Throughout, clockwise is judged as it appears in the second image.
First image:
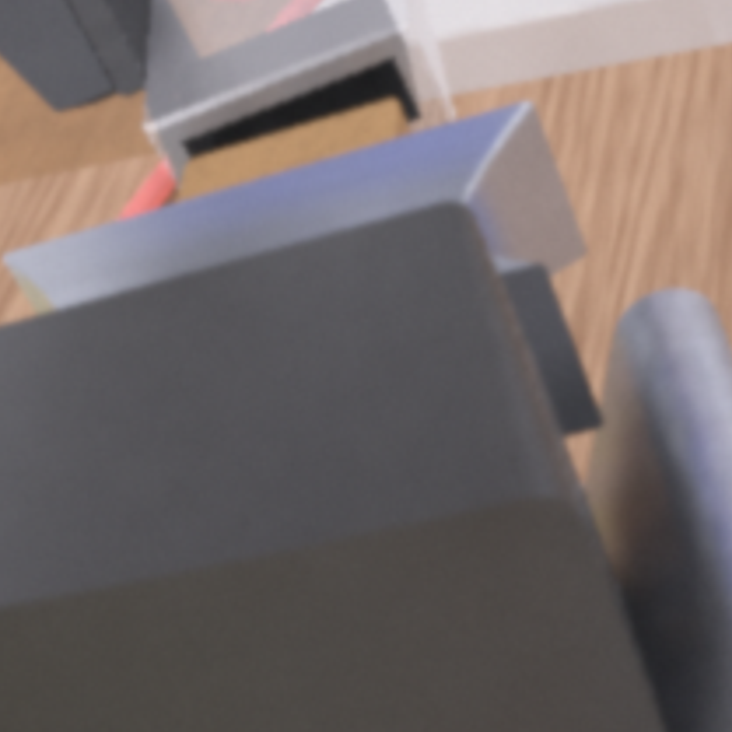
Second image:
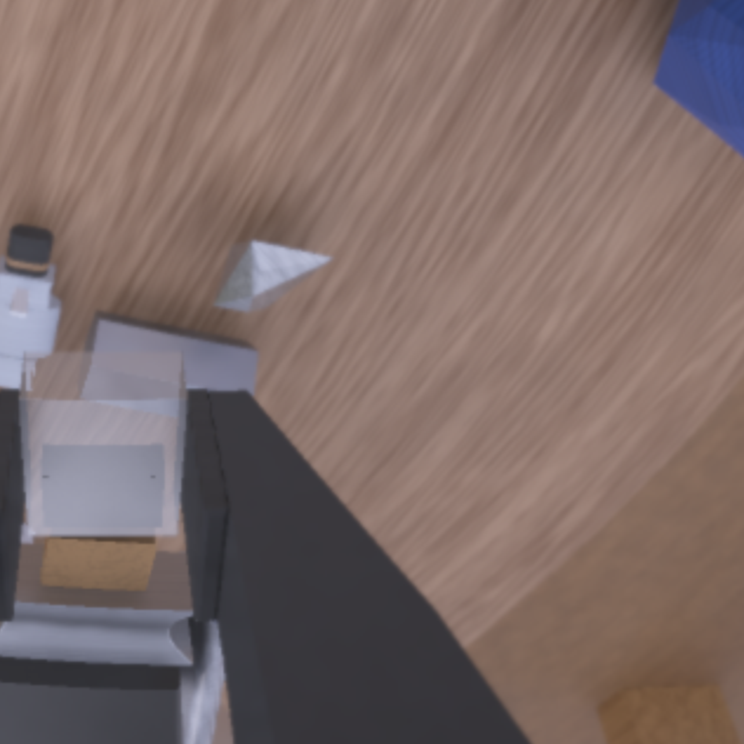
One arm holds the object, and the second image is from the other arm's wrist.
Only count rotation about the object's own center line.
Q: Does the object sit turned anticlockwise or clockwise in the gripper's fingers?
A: Clockwise
